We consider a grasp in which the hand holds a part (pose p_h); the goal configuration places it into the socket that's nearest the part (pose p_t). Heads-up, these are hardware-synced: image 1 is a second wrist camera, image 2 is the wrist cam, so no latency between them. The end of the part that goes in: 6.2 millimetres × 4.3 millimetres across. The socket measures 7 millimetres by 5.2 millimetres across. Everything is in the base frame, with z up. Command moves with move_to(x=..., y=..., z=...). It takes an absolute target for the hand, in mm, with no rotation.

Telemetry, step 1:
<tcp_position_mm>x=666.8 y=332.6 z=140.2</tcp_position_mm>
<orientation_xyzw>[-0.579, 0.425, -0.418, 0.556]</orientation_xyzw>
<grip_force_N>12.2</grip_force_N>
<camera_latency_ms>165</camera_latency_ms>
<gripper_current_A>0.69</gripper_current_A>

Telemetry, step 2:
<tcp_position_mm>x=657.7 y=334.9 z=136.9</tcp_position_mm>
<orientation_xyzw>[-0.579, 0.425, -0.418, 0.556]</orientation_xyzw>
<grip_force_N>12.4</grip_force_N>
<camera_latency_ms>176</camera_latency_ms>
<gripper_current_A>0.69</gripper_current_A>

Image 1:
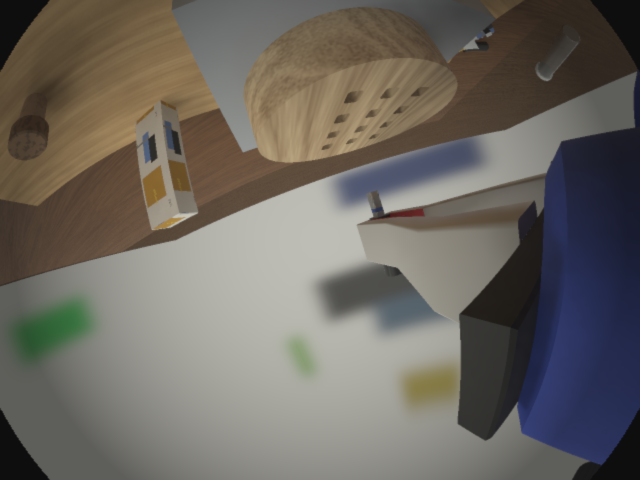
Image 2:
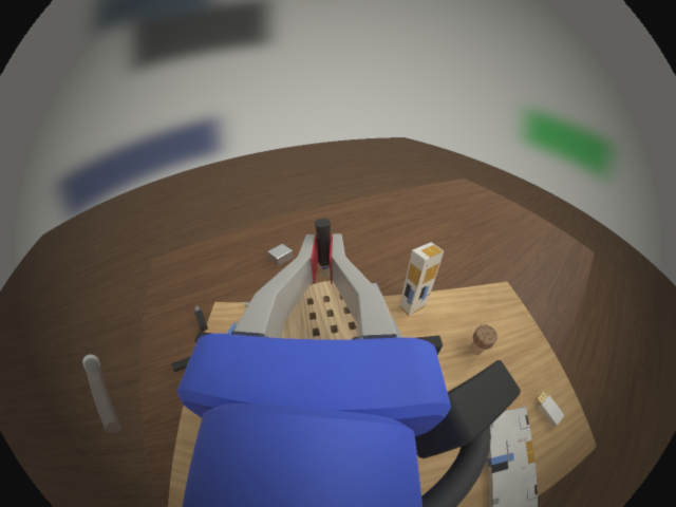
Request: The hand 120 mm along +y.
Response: move_to(x=657.7, y=454.9, z=136.9)
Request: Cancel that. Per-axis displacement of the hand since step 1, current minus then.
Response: x=-9.1 y=2.3 z=-3.3
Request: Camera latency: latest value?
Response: 176 ms
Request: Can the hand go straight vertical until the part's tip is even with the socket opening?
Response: move_to(x=657.7, y=334.9, z=109.4)
